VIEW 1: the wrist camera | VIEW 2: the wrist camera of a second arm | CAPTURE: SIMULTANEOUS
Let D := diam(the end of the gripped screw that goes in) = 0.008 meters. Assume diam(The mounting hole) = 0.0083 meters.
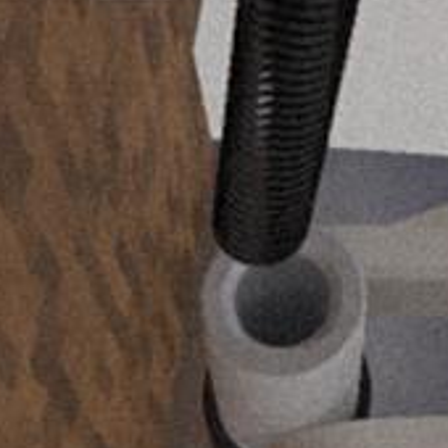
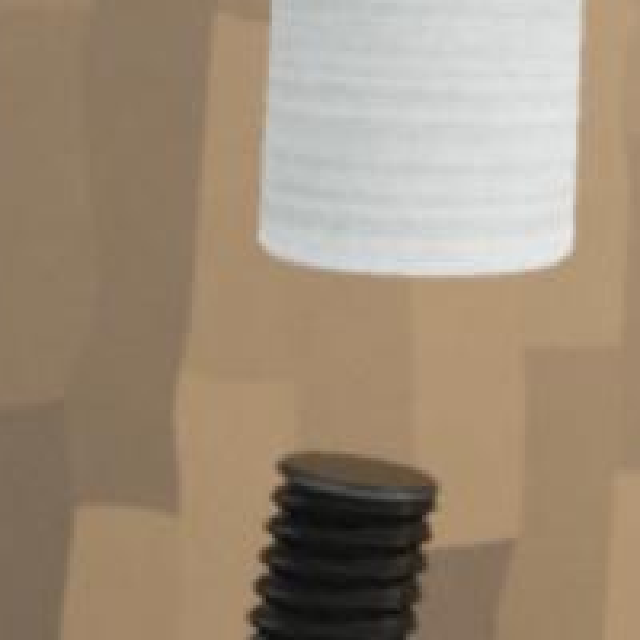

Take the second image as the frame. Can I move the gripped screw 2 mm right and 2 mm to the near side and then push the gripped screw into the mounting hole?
Not yet. Swing the gripped screw's back end 8° right and 6° to the far side, pivoting on its leading end. Then make that move, and push it straight in.
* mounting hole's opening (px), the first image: (282, 295)
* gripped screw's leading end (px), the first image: (260, 224)
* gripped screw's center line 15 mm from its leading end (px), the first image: (278, 119)
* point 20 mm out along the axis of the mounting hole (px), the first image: (277, 201)
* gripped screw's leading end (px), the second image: (359, 469)
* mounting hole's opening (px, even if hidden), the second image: (416, 249)
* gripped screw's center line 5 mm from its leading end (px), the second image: (339, 582)
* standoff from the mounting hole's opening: 10 mm
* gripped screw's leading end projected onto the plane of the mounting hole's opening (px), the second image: (371, 242)
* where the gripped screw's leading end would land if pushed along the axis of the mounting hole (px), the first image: (264, 271)
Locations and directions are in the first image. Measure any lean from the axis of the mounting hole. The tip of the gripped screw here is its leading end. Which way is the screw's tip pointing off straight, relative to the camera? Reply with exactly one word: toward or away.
toward
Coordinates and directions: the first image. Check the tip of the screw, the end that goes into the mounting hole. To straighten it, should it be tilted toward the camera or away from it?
Away from it
